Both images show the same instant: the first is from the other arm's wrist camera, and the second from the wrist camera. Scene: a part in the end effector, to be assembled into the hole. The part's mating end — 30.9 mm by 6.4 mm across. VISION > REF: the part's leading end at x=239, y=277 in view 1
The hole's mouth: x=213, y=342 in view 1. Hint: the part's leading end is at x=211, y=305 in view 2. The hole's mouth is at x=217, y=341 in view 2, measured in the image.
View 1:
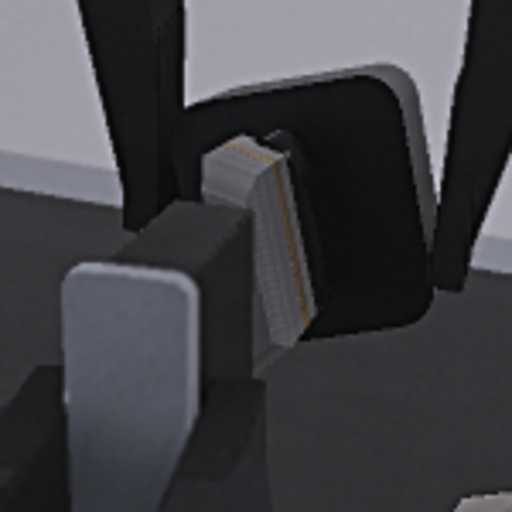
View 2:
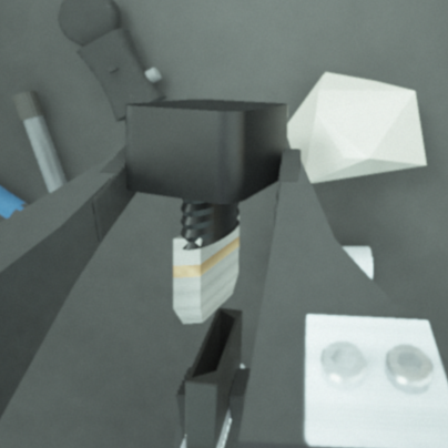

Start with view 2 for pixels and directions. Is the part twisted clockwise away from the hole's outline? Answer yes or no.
Yes
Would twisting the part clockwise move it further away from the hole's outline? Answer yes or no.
Yes
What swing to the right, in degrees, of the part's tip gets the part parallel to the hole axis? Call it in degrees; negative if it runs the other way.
-0.3
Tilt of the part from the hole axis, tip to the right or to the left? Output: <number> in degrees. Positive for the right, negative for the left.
0.3
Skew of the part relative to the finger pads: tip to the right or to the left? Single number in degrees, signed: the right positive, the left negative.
1.0
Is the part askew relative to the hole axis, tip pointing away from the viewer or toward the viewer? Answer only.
toward
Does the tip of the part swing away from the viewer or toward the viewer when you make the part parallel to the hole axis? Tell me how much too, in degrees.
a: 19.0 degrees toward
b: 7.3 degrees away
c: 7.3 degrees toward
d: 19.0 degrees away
b
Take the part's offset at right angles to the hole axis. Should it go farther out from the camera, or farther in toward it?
Farther out from the camera, 1.7 mm.
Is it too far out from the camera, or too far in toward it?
Too far in toward the camera, 1.7 mm.
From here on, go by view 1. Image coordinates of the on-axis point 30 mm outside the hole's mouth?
x=279, y=256
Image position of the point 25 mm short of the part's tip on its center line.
x=280, y=237
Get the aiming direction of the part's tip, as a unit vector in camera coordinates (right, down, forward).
[-0.09, 0.24, -0.97]
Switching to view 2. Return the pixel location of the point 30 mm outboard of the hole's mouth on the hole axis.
x=218, y=261
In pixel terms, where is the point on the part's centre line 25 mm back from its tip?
x=212, y=230
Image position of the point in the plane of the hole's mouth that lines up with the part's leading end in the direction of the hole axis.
x=211, y=345
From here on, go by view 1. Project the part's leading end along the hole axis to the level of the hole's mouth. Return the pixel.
x=202, y=323
